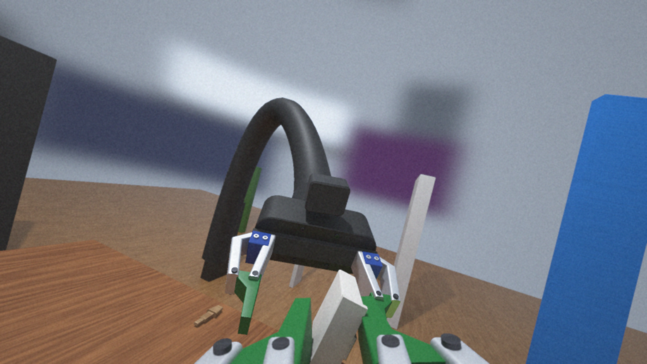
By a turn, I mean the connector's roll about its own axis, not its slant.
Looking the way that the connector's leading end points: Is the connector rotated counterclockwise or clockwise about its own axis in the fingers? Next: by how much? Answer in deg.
clockwise, 29 deg
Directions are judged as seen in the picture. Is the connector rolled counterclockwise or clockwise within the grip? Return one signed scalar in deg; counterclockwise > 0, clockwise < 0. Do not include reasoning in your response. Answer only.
-29
